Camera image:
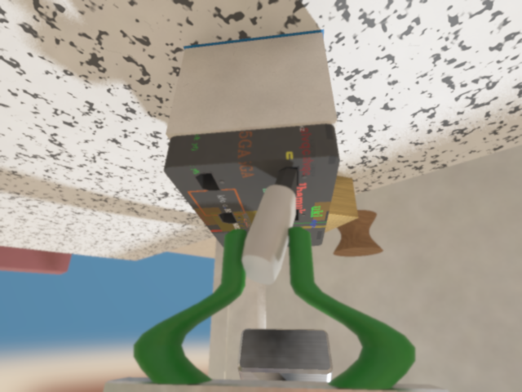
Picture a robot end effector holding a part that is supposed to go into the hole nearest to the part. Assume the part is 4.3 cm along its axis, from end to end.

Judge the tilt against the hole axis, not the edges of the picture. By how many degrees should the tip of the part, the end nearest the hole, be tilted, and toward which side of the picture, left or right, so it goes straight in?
15° to the left

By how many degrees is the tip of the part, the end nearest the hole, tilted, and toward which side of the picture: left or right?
15° to the right

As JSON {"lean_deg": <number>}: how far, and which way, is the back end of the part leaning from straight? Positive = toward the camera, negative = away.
{"lean_deg": 16}

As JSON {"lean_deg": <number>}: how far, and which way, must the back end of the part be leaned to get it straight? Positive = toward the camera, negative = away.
{"lean_deg": -16}

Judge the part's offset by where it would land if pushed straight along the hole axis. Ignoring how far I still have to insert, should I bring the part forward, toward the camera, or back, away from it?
I should bring it back.
